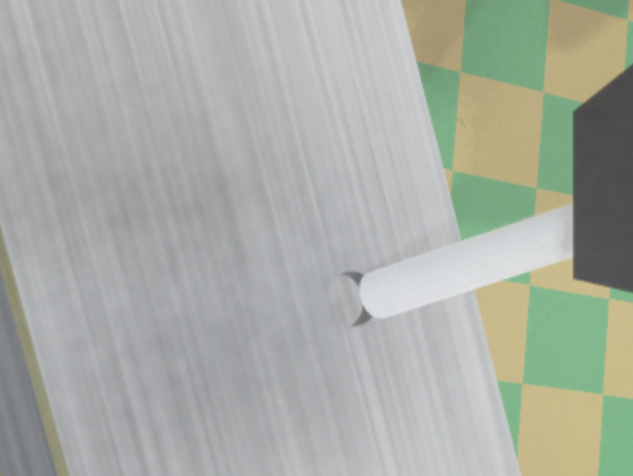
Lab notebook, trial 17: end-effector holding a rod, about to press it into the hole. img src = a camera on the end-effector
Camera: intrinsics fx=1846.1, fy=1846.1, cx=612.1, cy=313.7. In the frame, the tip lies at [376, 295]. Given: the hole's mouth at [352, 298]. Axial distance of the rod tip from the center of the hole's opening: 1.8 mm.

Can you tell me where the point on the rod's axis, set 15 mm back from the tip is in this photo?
[496, 255]
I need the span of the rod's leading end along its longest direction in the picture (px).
47
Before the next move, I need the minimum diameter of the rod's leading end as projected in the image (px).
31
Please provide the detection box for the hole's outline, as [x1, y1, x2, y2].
[328, 271, 377, 326]
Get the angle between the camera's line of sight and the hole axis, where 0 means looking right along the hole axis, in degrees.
28.8
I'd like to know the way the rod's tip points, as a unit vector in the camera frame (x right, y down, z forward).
[-0.79, 0.23, 0.57]
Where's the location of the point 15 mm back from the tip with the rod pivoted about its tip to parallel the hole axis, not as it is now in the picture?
[460, 281]
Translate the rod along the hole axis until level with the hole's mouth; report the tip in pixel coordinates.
[367, 296]
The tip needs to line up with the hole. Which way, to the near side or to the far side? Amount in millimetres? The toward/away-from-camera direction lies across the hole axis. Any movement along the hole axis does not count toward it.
1.6 mm to the near side
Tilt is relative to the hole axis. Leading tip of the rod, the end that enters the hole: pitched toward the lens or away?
Toward the lens
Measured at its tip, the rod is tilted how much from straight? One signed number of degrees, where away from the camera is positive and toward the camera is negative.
-18.7°
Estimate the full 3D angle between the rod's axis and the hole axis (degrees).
19.8
